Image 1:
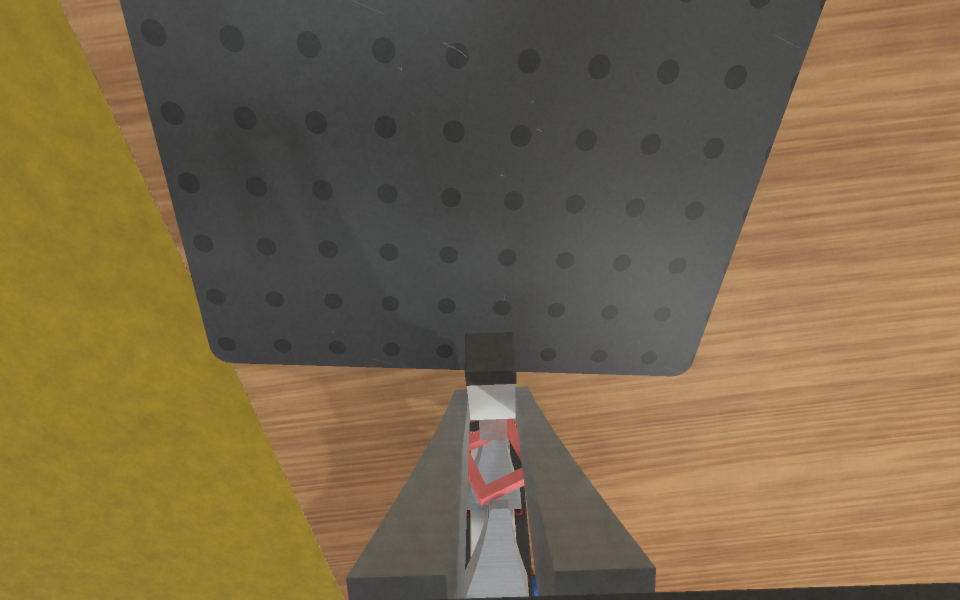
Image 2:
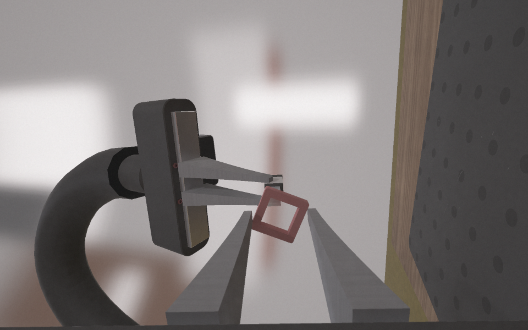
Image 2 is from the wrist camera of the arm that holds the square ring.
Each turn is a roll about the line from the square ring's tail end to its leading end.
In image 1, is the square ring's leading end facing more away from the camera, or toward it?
Toward
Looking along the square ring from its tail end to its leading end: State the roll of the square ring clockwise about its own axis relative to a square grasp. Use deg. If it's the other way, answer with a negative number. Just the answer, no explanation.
+24
